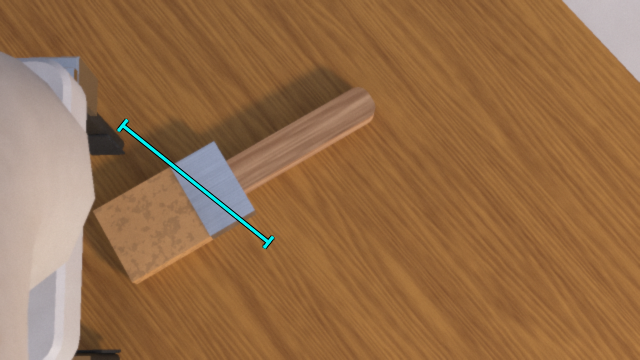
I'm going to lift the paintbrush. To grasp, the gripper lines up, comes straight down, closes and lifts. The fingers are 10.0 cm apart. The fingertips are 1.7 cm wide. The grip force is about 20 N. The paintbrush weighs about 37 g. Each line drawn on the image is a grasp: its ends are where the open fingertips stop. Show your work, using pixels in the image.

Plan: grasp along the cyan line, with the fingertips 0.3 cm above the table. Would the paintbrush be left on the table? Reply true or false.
Open fingertips: (122, 125) and (268, 242)
Way in: clear.
The fingers overlap it by 1.0 cm from their tips.
Width at the pads: 5.0 cm
Once gripped, the pads press on it about 5° from head-on.
Weight: about 37 g
Center of mass: (225, 184), 1.2 cm horizontally from the middle of where it's gripped
The pads can hold that.
Answer: false
